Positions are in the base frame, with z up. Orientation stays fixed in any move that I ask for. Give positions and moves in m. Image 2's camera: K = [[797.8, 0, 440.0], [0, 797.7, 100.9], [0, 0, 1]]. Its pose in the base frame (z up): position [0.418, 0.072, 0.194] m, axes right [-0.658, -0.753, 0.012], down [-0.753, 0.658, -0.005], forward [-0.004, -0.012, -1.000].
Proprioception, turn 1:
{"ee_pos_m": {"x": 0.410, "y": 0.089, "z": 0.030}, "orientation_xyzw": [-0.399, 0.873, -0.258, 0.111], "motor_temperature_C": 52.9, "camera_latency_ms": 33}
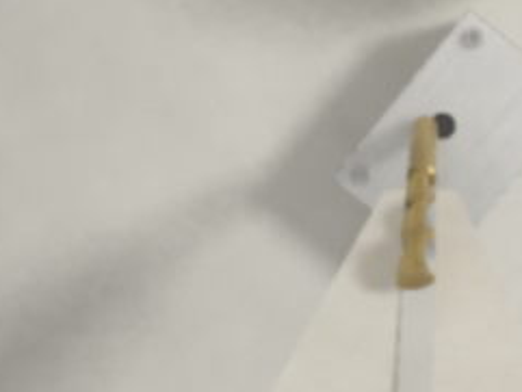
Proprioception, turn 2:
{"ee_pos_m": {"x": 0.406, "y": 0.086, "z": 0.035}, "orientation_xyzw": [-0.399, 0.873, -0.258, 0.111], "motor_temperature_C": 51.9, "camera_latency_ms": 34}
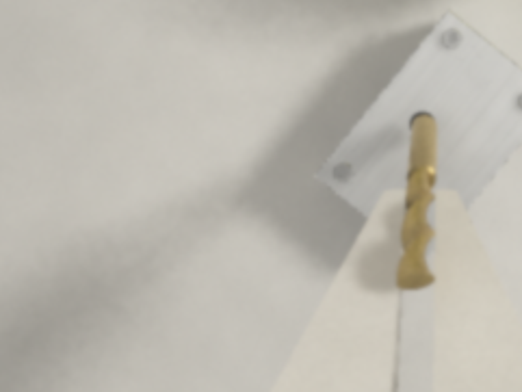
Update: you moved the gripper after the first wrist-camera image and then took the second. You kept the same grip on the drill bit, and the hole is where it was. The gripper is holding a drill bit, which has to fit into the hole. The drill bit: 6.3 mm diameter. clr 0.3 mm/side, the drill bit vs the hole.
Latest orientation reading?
[-0.399, 0.873, -0.258, 0.111]

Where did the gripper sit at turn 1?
{"x": 0.410, "y": 0.089, "z": 0.030}

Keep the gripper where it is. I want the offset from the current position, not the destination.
{"x": 0.000, "y": 0.000, "z": 0.000}

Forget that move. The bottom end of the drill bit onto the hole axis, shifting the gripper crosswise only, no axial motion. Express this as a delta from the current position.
{"x": 0.001, "y": 0.000, "z": 0.000}
